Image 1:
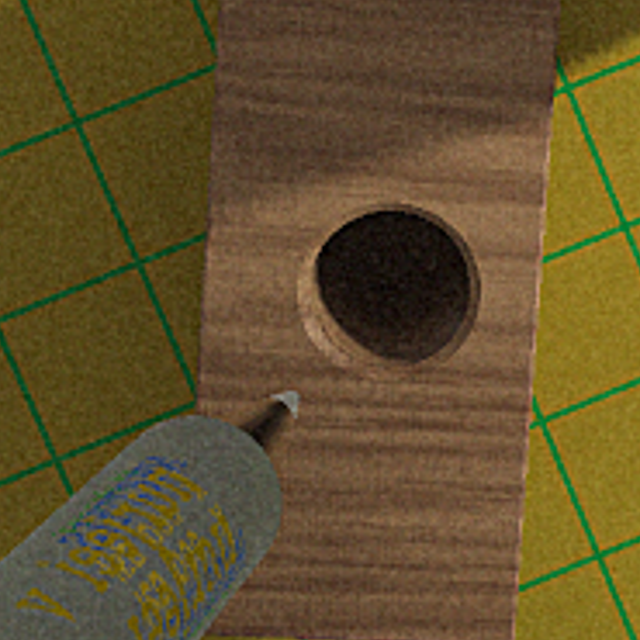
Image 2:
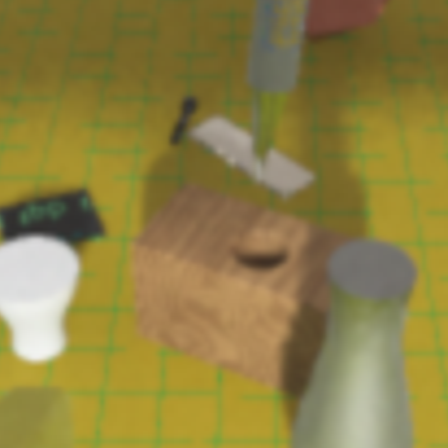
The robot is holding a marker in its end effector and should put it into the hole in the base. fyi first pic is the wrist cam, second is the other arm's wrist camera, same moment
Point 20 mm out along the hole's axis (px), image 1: (375, 353)
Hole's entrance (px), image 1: (389, 292)
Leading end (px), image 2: (257, 181)
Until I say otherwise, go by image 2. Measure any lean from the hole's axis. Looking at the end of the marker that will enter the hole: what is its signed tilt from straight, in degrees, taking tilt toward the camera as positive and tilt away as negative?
6°
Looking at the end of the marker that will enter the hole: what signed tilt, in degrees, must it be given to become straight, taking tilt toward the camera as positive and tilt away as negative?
-6°
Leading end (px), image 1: (292, 398)
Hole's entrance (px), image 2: (261, 249)
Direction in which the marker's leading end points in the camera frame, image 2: [-0.13, 0.84, 0.53]
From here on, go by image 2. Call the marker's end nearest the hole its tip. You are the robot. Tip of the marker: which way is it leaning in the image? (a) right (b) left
b
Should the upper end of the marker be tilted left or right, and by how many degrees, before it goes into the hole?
Left, 5 degrees
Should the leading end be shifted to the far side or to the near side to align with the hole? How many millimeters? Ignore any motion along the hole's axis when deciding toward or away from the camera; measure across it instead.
8.3 mm to the near side
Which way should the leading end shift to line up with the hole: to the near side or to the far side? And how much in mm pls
8.3 mm to the near side
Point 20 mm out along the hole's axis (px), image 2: (263, 192)
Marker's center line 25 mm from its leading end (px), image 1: (214, 482)
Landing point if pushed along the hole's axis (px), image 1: (310, 342)
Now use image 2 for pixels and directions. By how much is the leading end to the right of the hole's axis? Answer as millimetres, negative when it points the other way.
-1.7
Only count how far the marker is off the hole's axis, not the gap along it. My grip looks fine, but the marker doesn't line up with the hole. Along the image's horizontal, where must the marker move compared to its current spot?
To the right of it.
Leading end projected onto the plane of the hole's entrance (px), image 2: (255, 229)
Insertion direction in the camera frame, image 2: [-0.03, 0.78, 0.63]
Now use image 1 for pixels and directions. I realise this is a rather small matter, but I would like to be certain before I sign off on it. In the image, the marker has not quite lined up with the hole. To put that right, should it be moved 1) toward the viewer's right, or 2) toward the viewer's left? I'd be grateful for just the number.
1
